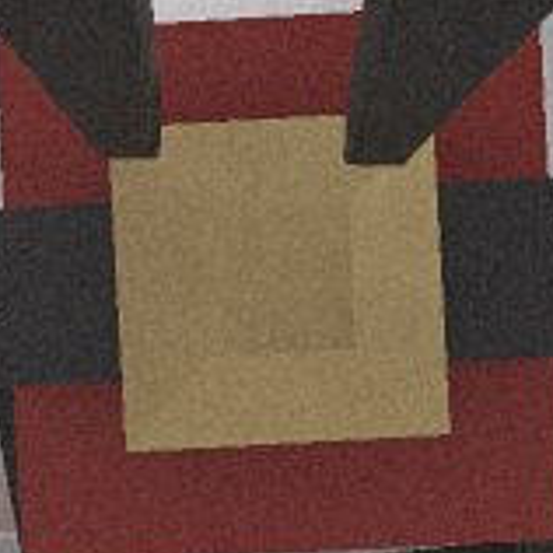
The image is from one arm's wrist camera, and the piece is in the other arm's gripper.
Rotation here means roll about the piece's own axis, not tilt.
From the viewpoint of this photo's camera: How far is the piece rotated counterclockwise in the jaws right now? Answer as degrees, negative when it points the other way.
-4
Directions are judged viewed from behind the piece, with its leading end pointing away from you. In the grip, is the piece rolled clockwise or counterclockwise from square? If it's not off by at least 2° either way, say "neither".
counterclockwise
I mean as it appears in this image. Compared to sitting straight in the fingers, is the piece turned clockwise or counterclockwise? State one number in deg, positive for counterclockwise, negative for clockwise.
-4
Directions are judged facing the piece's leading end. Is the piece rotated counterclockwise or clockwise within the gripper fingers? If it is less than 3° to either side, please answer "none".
clockwise
